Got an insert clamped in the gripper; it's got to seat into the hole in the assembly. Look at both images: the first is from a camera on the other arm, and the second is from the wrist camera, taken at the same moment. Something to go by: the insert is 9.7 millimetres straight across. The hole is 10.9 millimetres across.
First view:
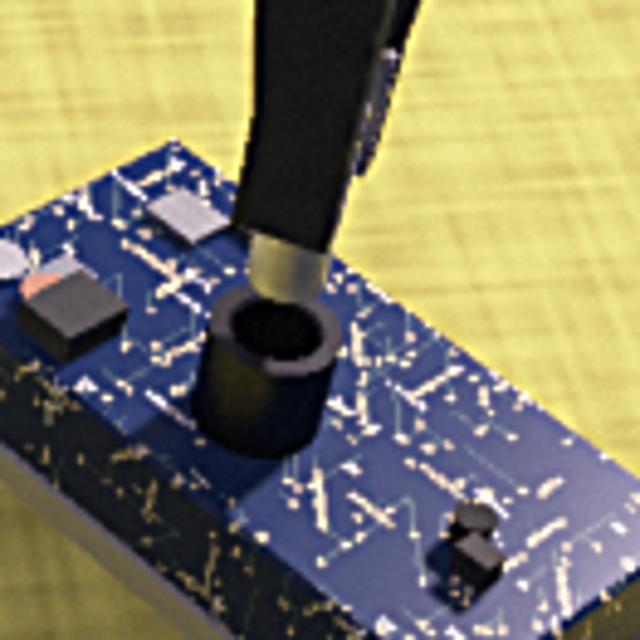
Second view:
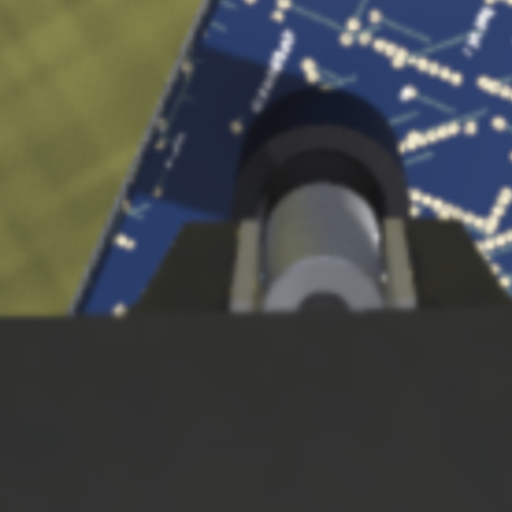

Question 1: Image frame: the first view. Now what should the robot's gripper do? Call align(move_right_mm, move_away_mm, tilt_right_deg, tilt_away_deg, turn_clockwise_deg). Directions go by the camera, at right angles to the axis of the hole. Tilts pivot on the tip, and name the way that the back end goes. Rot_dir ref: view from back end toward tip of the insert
align(0.4, -0.1, 0, 0, 0)
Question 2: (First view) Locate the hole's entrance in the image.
[276, 328]
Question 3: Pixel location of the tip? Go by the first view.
[285, 276]
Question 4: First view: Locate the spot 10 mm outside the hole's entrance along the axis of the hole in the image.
[291, 265]
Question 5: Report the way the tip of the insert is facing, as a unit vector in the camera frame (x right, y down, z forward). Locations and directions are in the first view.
[-0.14, 0.71, 0.69]
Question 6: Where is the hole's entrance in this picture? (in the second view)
[321, 211]
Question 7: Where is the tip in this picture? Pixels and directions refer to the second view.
[321, 236]
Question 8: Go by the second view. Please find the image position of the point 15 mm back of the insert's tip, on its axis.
[323, 300]
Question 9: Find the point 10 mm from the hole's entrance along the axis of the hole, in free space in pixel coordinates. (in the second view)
[322, 248]
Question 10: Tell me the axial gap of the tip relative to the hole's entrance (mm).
8 mm
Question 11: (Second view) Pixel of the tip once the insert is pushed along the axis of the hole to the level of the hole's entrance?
[321, 207]
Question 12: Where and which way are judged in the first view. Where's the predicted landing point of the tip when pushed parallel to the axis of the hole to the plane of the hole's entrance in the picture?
[272, 326]
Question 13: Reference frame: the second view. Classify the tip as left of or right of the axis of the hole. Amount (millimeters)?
0 mm
